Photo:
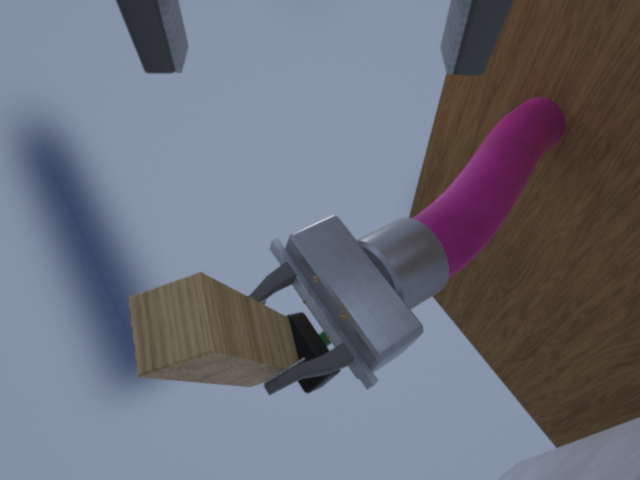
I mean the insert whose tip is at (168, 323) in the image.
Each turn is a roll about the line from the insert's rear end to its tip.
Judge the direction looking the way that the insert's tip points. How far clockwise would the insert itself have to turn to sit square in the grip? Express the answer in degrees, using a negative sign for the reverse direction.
+19
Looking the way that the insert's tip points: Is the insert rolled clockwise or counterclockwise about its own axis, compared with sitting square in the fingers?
Counterclockwise
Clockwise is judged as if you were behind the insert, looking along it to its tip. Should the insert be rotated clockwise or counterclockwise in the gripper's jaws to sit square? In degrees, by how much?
19° clockwise
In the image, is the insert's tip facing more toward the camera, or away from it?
Toward
